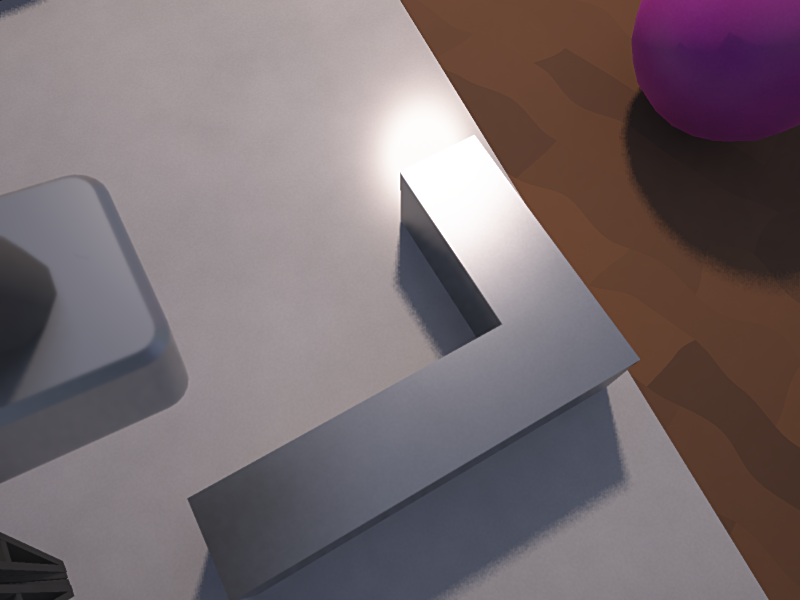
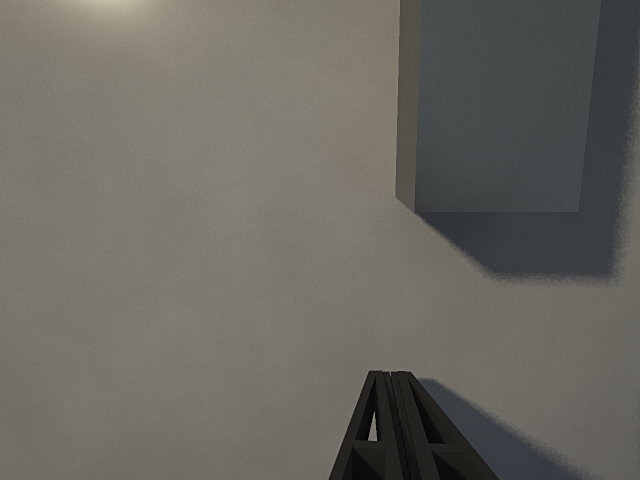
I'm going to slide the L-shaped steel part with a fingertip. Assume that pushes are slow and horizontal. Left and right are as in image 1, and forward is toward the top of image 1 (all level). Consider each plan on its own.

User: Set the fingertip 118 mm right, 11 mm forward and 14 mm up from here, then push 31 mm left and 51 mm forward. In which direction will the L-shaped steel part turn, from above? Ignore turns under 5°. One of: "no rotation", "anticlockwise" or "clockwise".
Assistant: clockwise

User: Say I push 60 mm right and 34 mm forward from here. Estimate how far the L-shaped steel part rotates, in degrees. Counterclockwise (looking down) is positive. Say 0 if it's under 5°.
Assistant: 0

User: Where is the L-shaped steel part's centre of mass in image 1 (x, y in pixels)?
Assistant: (442, 369)

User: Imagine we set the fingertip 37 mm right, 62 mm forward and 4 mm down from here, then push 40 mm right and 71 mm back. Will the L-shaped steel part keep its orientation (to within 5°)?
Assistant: No

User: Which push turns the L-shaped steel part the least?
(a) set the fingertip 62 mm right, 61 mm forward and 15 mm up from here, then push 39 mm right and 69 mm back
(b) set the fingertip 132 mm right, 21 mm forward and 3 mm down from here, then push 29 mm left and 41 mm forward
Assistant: (b)

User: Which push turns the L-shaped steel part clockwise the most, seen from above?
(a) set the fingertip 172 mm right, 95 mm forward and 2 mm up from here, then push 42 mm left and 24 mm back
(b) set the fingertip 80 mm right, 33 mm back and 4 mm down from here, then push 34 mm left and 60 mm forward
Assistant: (b)

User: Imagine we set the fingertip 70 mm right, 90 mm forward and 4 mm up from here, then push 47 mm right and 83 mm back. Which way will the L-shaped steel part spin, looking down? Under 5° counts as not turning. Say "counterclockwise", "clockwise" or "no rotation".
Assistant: counterclockwise

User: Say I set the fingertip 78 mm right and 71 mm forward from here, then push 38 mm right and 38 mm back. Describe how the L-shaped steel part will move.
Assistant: It slides, and turns counterclockwise by about 20° (seen from above).

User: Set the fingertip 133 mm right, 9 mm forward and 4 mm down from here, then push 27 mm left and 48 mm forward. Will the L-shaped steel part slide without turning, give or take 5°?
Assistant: Yes

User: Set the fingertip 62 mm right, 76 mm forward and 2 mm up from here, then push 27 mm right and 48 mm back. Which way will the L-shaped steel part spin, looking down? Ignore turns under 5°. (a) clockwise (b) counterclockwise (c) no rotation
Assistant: b
